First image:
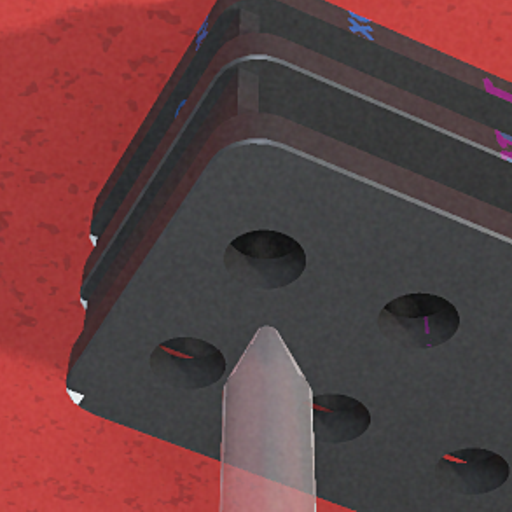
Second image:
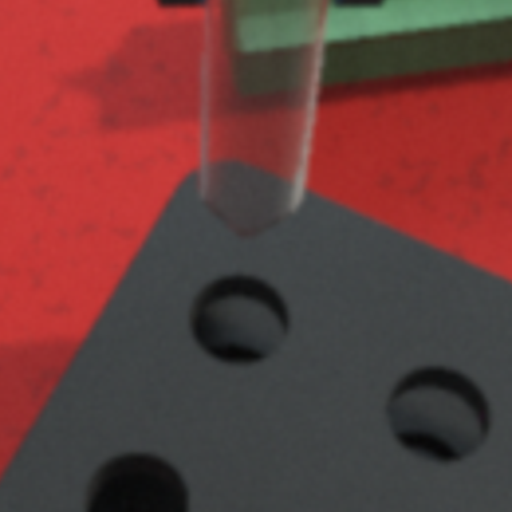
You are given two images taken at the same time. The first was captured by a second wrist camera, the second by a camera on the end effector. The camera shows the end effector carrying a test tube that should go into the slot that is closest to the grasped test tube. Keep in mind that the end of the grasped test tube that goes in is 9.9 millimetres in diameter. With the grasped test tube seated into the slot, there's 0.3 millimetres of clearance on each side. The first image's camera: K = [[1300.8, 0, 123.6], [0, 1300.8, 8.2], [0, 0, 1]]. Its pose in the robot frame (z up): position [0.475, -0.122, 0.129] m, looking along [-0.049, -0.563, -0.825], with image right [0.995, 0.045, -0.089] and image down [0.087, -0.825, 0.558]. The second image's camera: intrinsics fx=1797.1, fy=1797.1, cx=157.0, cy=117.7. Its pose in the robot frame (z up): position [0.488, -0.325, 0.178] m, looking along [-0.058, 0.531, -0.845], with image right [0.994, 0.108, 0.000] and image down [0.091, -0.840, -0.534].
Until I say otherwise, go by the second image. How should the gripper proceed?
Move the test tube 0.003 m toward the camera. Then slide it straight in.
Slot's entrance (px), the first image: [264, 260]
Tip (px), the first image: [267, 333]
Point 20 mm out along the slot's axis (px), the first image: [264, 384]
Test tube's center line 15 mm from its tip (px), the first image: [267, 439]
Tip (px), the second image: [247, 228]
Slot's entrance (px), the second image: [239, 319]
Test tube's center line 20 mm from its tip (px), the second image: [256, 119]
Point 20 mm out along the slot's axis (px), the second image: [247, 226]
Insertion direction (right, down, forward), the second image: [0.00, 0.53, 0.85]
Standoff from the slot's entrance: 0.015 m
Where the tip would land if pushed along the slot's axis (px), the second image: [241, 295]
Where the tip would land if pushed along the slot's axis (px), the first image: [267, 244]
